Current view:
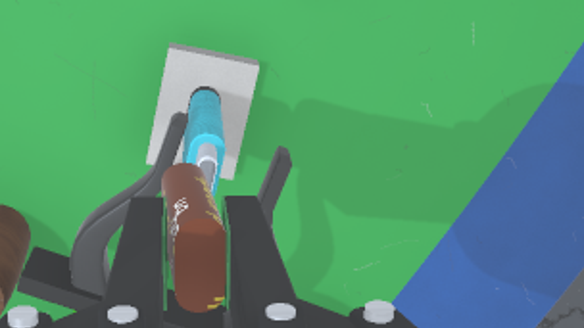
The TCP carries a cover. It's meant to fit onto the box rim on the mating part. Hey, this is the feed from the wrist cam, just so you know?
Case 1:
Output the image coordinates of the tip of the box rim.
(203, 184)
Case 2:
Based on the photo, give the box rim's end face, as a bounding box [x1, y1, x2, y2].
[189, 156, 217, 211]
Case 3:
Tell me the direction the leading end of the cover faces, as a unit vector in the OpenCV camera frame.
[-0.12, -0.41, 0.91]
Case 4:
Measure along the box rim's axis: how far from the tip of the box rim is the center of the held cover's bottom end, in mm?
27 mm
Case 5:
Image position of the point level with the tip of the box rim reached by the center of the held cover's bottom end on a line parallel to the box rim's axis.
(185, 165)
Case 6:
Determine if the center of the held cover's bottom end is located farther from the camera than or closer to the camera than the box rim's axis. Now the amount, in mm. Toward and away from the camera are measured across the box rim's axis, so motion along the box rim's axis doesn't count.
Closer, 5 mm
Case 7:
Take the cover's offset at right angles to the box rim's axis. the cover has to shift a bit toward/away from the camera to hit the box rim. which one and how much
away, 5 mm
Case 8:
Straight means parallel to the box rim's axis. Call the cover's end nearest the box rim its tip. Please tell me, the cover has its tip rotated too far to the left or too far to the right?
Too far to the left.
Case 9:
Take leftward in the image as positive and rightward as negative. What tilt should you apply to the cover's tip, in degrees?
-7°
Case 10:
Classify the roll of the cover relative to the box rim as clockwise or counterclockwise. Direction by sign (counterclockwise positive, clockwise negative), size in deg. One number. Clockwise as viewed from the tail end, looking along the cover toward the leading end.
12
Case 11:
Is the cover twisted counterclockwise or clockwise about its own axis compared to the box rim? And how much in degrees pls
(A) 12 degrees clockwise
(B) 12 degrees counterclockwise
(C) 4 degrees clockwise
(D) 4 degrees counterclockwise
B
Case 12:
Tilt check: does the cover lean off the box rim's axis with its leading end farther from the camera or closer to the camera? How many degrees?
Closer, 1 degree
